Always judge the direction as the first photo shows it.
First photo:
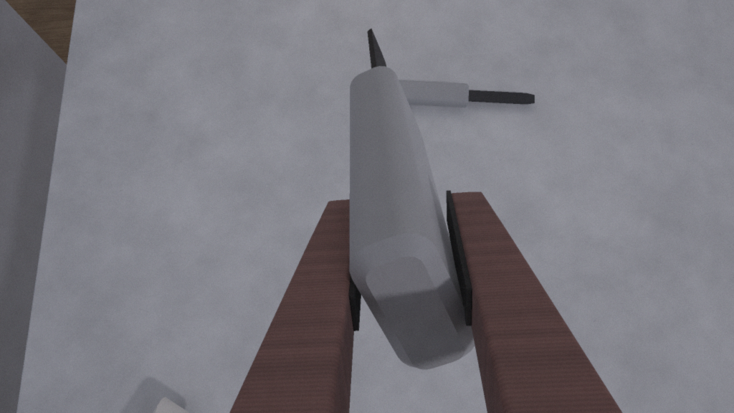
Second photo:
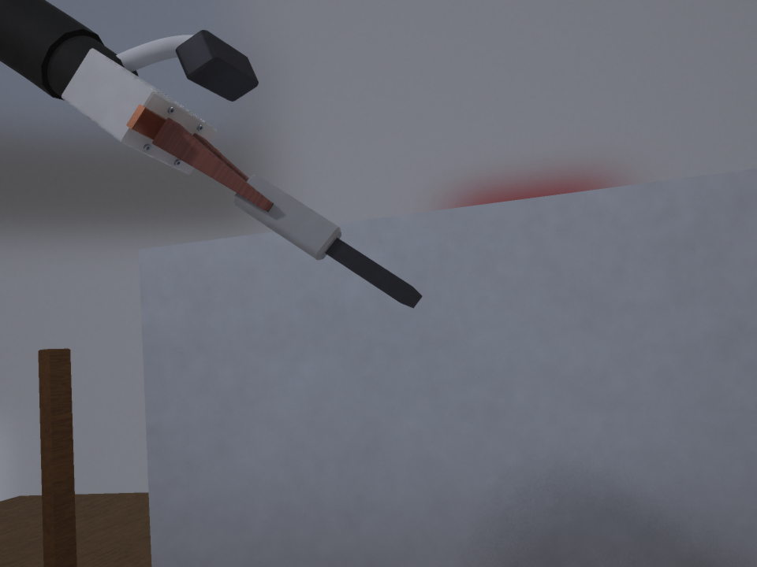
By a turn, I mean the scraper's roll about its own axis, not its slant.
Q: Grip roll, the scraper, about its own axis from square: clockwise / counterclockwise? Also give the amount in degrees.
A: counterclockwise, 19°

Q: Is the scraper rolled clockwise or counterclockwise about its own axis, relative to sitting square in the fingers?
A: counterclockwise
